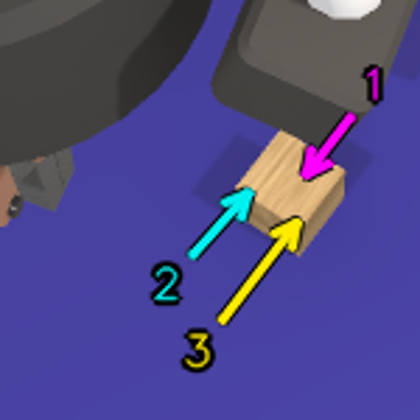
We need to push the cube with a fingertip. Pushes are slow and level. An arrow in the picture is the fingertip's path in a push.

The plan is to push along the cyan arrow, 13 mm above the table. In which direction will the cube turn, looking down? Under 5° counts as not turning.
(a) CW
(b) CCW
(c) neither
a
